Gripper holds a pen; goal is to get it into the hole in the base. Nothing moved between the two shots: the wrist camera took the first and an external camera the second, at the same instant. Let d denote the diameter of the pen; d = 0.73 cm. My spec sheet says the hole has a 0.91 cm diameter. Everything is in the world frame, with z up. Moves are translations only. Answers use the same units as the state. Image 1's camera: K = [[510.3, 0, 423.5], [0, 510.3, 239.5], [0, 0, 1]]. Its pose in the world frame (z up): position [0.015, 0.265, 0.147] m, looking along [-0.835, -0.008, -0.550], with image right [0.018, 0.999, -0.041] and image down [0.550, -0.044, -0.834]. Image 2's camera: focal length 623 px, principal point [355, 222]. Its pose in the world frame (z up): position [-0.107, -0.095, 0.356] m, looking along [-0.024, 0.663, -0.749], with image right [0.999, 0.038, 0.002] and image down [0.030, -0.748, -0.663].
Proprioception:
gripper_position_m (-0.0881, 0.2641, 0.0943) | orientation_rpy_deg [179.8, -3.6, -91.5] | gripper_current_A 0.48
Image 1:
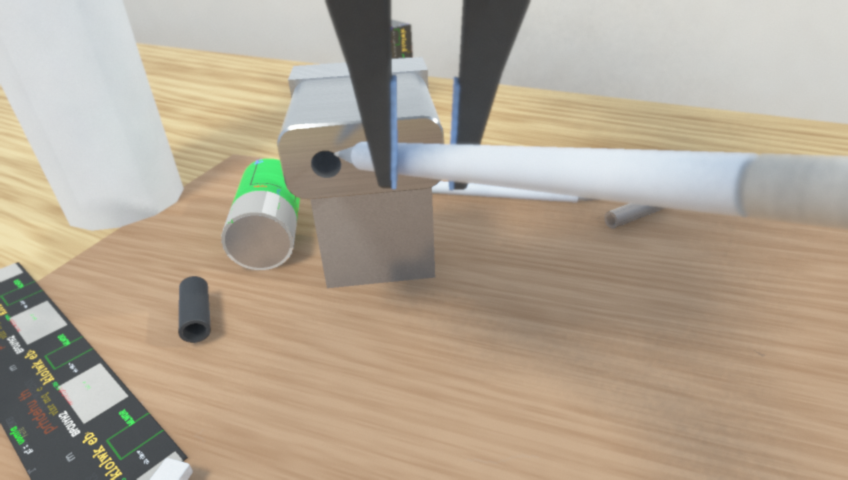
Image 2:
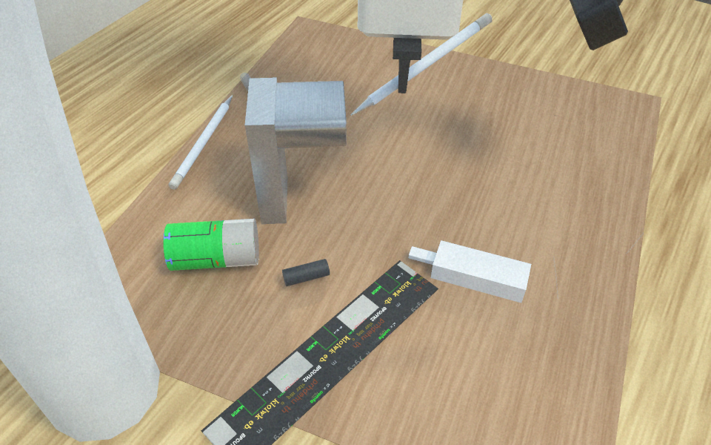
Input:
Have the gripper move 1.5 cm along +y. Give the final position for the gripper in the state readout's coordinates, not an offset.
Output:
(-0.0881, 0.2791, 0.0943)
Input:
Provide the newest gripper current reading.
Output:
0.48 A
